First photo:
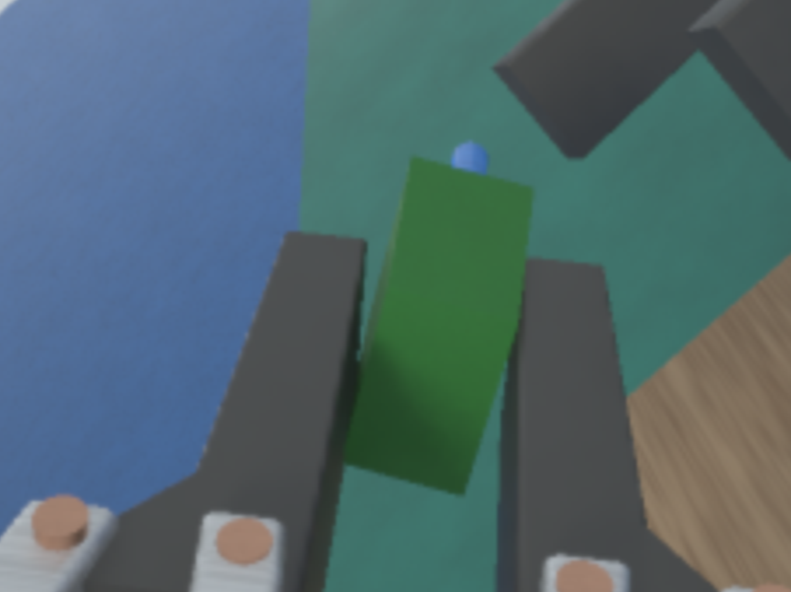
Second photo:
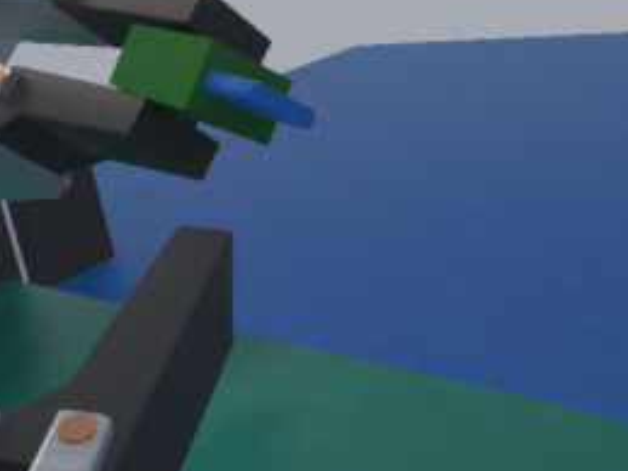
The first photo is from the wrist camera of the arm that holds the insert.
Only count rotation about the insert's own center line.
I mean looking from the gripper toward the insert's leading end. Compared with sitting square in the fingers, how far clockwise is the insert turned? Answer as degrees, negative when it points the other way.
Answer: 9
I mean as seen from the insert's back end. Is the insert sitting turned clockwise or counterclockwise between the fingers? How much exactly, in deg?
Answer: Clockwise, 9 degrees
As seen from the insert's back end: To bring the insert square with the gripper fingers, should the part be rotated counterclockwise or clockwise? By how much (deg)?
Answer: Counterclockwise, 9 degrees
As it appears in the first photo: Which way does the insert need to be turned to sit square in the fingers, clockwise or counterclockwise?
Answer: Counterclockwise
